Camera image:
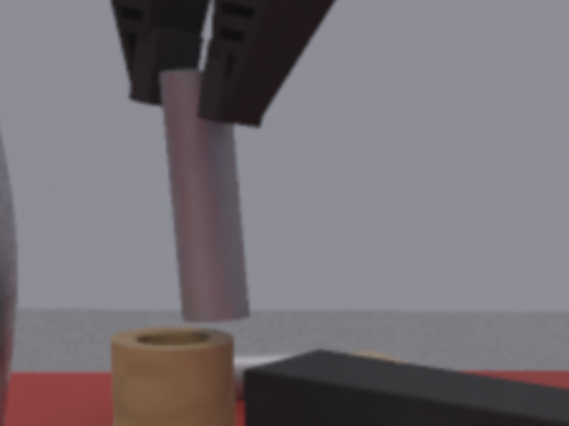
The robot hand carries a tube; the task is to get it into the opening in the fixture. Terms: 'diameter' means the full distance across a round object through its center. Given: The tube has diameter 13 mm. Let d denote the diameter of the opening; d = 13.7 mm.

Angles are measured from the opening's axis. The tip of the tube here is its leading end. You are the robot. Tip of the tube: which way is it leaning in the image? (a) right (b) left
a
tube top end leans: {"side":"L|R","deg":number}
{"side":"L","deg":4}
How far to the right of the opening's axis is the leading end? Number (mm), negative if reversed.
8.4
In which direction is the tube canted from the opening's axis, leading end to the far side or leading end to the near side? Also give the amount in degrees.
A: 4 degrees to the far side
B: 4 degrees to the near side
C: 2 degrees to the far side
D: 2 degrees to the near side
B
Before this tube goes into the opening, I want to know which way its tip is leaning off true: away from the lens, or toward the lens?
Toward the lens
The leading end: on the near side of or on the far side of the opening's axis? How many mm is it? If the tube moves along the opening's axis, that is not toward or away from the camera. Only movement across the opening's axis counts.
Hard to tell from this view: somewhere between 0.0 mm and 11.0 mm to the far side. I'd look again from closer, or from another side.
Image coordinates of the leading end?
(216, 317)
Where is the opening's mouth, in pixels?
(172, 337)
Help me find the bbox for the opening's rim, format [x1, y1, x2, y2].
[136, 331, 208, 344]
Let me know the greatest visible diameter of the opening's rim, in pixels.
72 px
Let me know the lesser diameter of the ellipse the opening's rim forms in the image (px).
14 px
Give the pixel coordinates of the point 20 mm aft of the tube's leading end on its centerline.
(207, 216)
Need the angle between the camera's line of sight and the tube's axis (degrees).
83 degrees
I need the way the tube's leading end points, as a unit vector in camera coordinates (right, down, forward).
[0.03, 0.97, 0.22]
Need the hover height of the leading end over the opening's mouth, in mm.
3.5 mm
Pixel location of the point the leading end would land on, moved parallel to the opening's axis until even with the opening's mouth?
(216, 335)
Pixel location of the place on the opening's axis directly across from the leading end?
(171, 320)
